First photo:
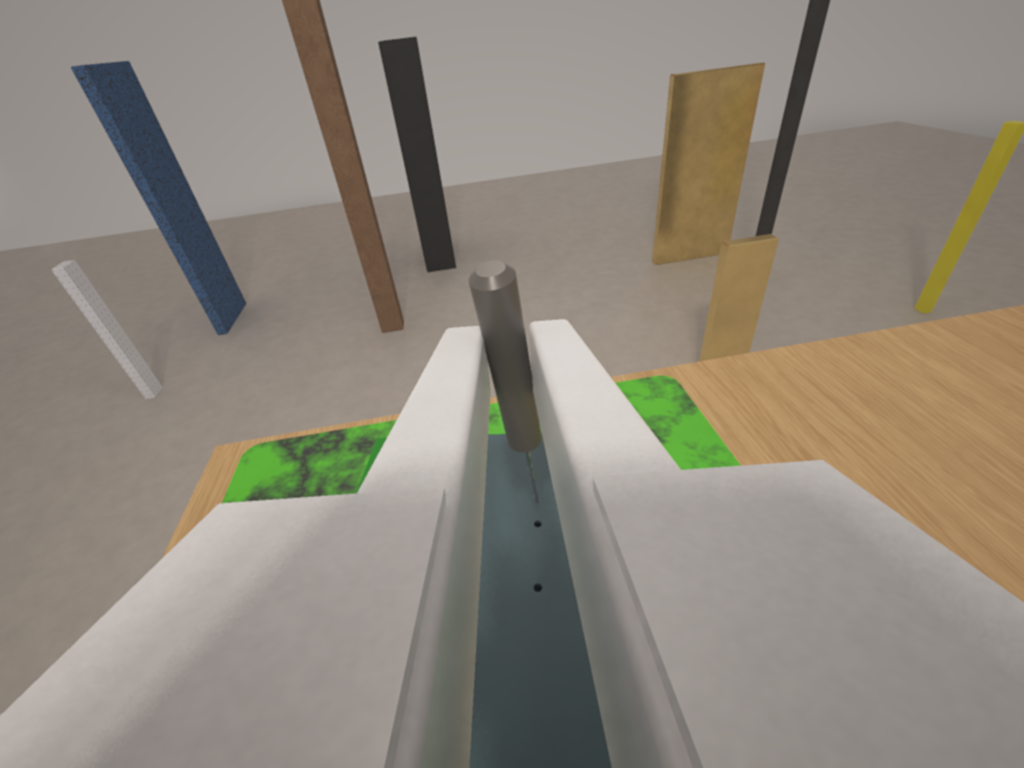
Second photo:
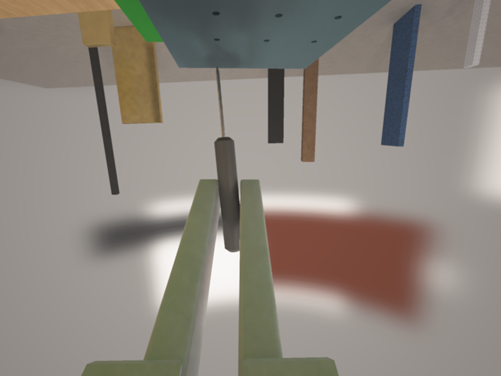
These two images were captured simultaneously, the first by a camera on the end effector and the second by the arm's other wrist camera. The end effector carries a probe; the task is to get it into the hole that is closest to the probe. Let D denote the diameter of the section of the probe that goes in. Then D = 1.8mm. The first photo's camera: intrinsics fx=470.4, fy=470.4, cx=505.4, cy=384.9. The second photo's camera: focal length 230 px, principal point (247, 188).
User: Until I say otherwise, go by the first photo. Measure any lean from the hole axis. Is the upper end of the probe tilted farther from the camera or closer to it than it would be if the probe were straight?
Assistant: closer
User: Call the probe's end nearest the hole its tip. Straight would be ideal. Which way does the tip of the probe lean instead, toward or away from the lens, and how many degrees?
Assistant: Away from the lens, 7°
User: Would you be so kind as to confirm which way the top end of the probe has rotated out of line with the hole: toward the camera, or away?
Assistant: Toward
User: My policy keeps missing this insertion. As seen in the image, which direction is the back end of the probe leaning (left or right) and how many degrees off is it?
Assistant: Left, 3 degrees
